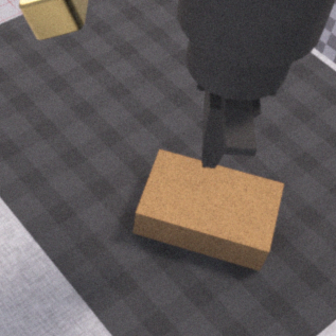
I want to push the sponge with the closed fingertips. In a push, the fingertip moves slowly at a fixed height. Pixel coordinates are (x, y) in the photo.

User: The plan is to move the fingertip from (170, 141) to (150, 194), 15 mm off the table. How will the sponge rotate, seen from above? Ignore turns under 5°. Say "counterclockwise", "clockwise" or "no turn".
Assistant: counterclockwise
